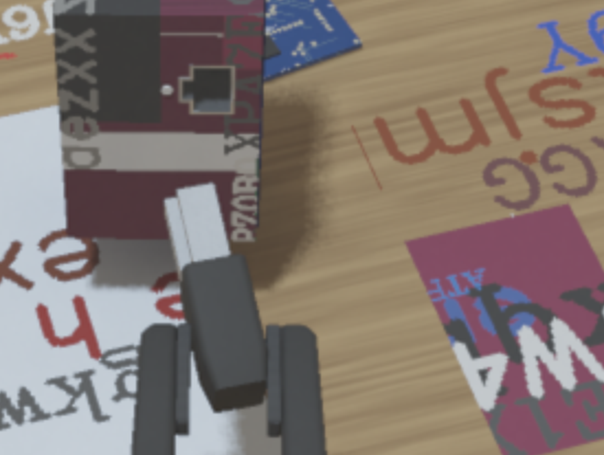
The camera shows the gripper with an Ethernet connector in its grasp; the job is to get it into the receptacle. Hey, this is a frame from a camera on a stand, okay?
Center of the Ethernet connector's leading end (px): [194, 199]
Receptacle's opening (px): [212, 89]
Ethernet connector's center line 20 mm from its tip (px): [217, 300]
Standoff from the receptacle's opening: 26.9 mm
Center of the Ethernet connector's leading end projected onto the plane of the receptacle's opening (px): [195, 90]

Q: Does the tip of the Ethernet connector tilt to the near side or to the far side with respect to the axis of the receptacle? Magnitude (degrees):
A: 16.7 degrees to the near side

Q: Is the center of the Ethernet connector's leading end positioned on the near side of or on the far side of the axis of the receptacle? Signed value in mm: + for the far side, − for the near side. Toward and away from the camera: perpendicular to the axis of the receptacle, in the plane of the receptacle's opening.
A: 0.1

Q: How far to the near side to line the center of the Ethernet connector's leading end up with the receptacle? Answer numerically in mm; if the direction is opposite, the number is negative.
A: 0.1

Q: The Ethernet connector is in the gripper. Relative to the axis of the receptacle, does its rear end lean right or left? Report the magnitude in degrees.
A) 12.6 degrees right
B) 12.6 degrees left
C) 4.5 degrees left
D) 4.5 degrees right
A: A
